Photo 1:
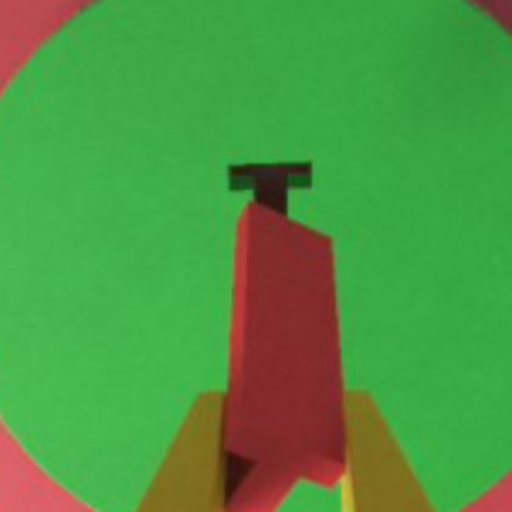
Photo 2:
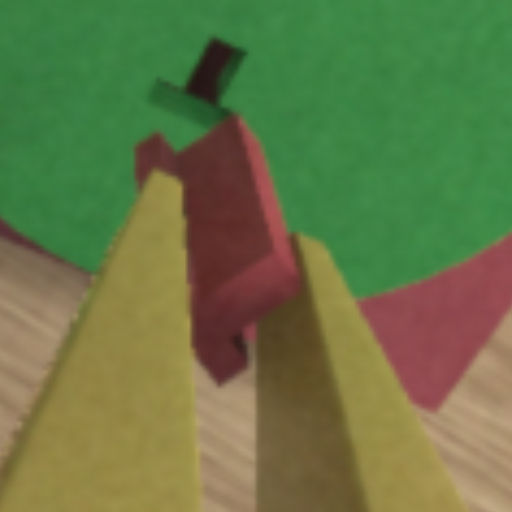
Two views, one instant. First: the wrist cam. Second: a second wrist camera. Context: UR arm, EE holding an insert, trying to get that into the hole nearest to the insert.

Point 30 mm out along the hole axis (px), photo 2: (203, 198)
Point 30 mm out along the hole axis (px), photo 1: (268, 282)
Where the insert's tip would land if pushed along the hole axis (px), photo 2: (208, 81)
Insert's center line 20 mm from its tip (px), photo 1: (268, 345)
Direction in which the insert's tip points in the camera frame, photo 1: [0.04, -0.71, 0.70]
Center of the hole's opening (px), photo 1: (270, 205)
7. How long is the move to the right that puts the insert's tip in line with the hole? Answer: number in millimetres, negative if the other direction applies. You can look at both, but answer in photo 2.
-0.1
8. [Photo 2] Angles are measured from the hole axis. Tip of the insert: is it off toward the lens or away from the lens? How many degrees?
Away from the lens, 10°
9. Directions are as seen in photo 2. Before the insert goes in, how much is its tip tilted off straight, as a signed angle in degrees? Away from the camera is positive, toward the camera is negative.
+10°
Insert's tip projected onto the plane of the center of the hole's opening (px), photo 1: (270, 206)
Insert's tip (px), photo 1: (269, 255)
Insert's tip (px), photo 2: (205, 157)
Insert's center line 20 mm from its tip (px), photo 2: (217, 216)
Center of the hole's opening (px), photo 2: (208, 82)
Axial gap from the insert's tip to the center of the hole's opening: 20.3 mm
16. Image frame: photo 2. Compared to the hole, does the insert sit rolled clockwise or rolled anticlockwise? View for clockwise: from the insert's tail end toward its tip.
Clockwise
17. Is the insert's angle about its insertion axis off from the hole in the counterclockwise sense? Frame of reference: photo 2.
No.
